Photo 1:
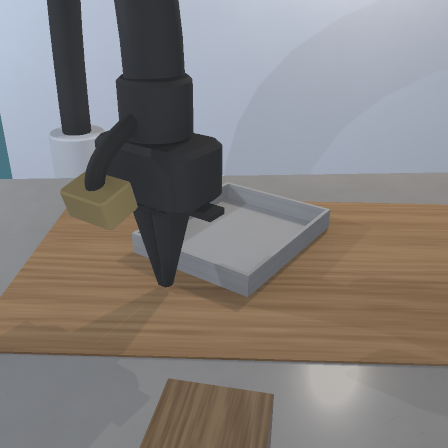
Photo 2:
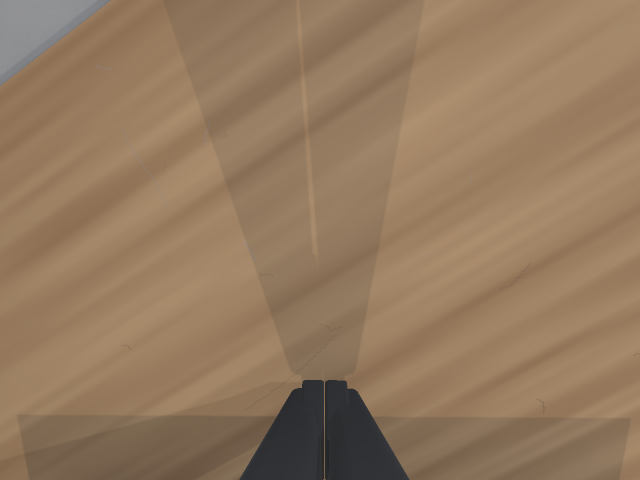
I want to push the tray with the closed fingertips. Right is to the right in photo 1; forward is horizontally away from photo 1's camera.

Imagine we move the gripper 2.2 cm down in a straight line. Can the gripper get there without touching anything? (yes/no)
no
